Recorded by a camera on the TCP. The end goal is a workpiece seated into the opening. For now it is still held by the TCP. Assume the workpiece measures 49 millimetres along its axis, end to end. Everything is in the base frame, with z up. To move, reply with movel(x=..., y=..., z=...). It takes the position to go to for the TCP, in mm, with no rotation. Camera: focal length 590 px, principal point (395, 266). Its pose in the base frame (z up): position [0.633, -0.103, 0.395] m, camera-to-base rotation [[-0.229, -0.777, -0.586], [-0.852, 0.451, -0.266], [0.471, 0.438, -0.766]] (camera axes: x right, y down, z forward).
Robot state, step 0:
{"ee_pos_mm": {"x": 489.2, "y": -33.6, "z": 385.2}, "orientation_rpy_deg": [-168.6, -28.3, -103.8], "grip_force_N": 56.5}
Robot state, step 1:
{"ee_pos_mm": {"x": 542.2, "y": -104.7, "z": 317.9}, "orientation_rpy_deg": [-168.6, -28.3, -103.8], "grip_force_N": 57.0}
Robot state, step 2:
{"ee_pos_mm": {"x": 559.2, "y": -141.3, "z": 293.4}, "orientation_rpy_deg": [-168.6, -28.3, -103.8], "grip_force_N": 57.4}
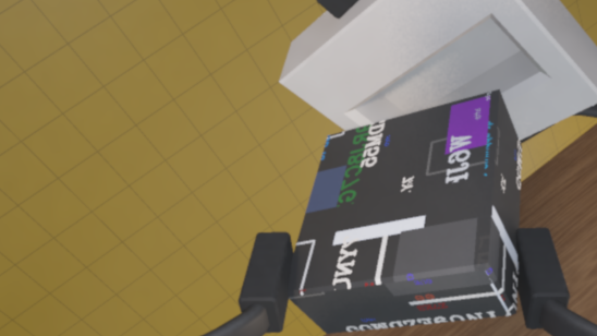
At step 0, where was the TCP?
{"x": 489.2, "y": -33.6, "z": 385.2}

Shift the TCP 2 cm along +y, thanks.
movel(x=559.2, y=-121.3, z=293.4)

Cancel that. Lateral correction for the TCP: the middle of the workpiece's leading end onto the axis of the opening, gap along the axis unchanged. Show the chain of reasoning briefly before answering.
Now at {"x": 559.2, "y": -141.3, "z": 293.4}
Move by {"x": 0.2, "y": -2.3, "z": 2.3}
x: 559.2 + 0.2 = 559.4
y: -141.3 - 2.3 = -143.6
z: 293.4 + 2.3 = 295.7
Answer: movel(x=559.4, y=-143.6, z=295.7)
